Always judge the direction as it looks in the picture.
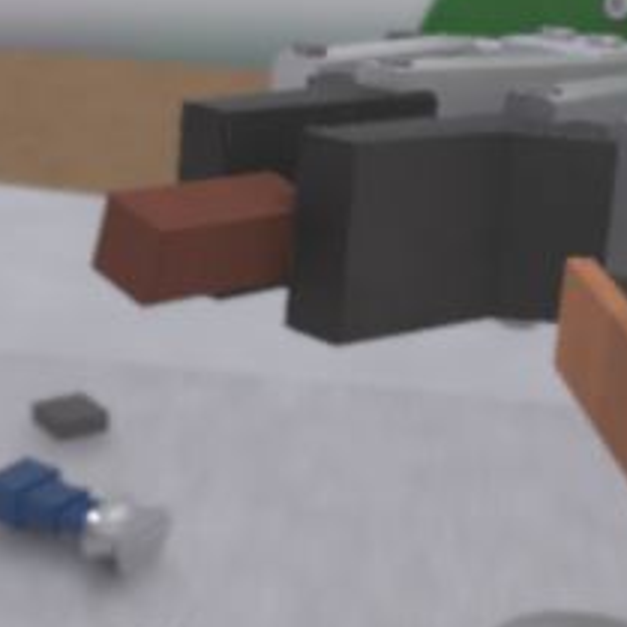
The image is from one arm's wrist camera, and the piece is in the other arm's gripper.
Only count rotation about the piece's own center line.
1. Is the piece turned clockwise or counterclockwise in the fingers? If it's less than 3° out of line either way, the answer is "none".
Clockwise
